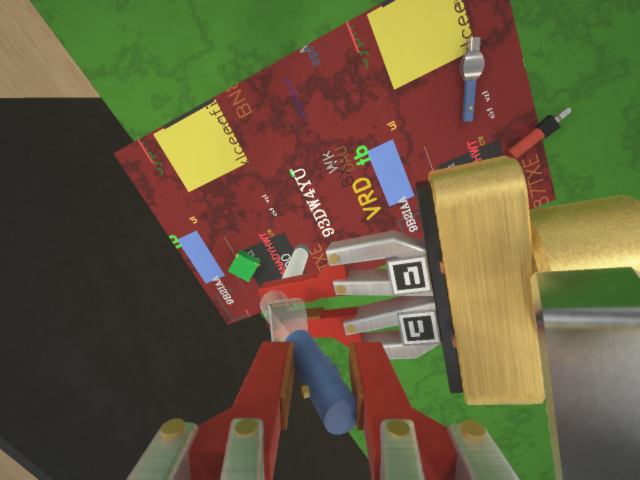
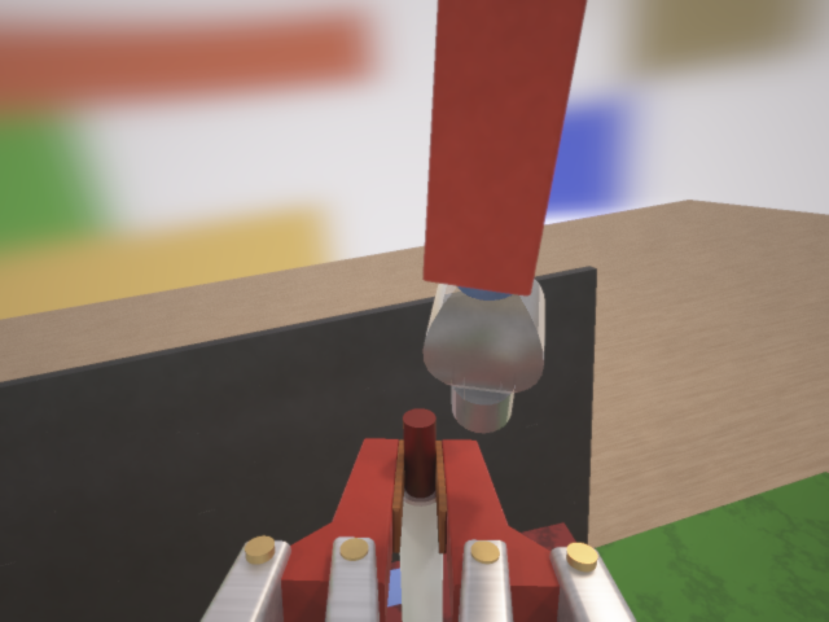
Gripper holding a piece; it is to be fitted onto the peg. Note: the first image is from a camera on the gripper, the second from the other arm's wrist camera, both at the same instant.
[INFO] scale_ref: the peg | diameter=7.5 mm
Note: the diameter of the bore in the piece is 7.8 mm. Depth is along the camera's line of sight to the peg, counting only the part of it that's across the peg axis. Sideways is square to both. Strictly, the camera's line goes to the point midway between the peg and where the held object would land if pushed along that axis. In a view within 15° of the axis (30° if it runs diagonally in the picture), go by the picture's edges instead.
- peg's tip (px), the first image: (273, 323)
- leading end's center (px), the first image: (273, 303)
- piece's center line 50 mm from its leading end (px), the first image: (310, 363)
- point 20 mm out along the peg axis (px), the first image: (264, 347)
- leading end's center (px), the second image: (481, 407)
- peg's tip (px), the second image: (419, 417)
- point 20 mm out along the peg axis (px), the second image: (418, 337)
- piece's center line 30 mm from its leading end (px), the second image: (486, 308)
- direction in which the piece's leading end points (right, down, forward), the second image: [0.09, 0.68, 0.73]
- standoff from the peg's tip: 6 mm
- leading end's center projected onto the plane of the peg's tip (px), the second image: (480, 430)
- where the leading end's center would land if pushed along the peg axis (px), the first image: (276, 297)

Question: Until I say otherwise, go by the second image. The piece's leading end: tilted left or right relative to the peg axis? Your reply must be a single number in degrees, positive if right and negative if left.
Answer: +2

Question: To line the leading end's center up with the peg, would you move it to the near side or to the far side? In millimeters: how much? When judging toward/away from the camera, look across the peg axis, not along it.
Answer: far side, 4 mm

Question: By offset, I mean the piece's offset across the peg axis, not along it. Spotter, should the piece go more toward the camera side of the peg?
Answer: No

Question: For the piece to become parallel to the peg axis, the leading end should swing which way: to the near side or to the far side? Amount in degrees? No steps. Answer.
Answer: near side, 25°

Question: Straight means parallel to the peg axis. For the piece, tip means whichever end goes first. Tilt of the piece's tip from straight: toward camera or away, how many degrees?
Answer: Away, 25°

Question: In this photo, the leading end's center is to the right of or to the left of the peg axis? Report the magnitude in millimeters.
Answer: right, 14 mm

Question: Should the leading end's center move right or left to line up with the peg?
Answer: left
